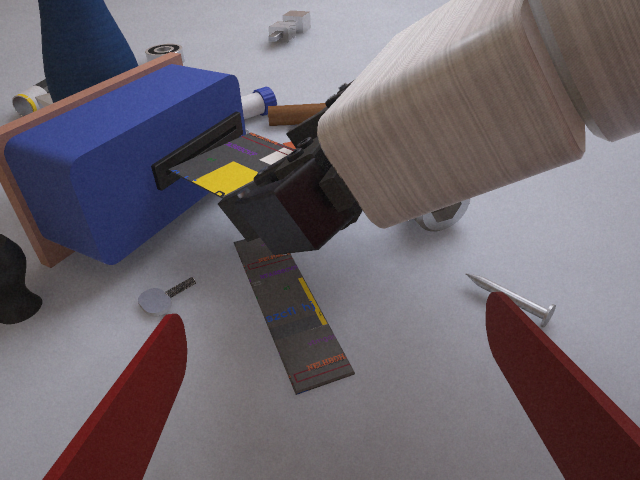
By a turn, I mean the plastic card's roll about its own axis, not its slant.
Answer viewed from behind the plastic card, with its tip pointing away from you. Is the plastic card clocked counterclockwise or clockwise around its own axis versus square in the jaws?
Clockwise
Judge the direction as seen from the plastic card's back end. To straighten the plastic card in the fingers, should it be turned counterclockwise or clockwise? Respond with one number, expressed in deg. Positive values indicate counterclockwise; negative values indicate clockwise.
+2.1
